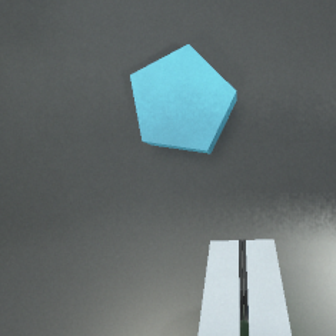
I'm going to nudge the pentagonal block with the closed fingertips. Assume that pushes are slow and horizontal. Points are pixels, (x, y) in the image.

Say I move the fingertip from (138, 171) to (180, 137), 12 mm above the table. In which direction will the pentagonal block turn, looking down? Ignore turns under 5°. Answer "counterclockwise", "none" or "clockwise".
counterclockwise
